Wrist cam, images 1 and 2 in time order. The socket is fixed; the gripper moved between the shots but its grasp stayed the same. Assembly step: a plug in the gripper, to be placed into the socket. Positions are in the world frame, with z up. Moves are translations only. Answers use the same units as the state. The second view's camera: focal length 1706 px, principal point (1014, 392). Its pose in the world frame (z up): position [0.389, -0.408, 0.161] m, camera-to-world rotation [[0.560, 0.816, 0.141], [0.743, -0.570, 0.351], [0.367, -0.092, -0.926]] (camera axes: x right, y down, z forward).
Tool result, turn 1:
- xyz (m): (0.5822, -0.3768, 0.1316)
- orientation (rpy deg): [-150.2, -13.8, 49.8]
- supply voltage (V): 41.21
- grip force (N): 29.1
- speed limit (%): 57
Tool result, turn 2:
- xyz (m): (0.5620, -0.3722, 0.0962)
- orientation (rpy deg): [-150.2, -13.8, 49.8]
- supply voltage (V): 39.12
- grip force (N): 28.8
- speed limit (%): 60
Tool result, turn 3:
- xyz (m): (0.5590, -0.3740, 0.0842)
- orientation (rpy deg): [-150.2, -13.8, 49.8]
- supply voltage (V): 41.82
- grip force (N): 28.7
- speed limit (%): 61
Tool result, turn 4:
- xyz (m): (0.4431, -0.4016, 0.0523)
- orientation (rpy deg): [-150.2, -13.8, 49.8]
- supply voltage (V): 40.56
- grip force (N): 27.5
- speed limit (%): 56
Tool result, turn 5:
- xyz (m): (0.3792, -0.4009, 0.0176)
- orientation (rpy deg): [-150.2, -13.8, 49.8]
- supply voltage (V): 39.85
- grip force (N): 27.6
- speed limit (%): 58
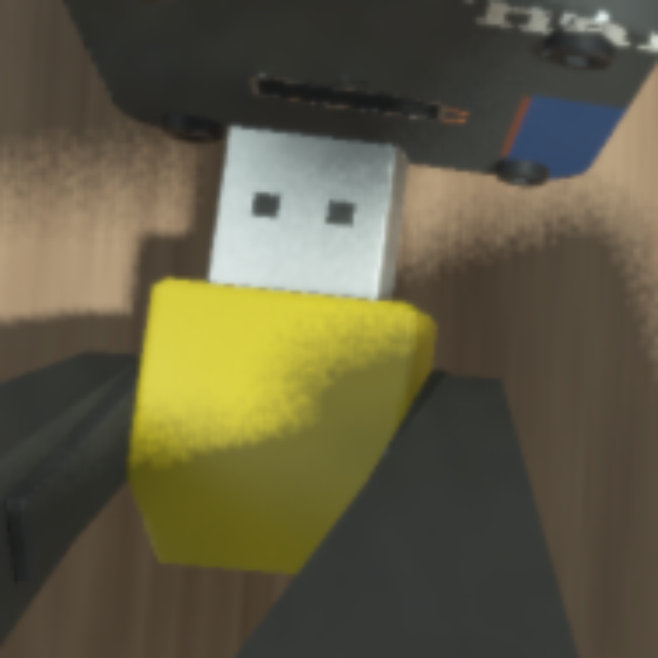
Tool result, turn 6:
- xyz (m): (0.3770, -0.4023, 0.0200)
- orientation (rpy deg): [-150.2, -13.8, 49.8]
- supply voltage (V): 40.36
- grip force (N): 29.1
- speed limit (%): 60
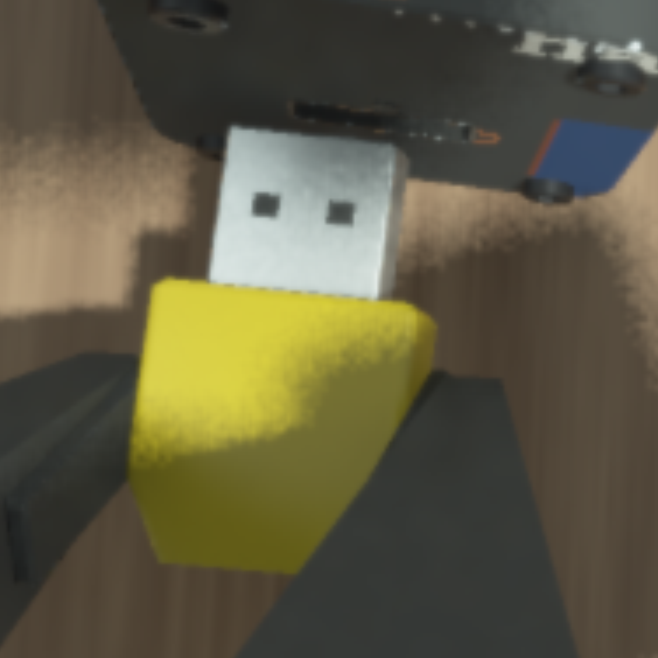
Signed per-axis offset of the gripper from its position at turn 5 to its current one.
(-0.0022, -0.0014, 0.0024)
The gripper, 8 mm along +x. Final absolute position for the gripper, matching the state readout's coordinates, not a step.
(0.3850, -0.4023, 0.0200)
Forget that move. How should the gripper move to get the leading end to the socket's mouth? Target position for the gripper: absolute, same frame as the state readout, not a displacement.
(0.3782, -0.3979, 0.0208)
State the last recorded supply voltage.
40.36 V
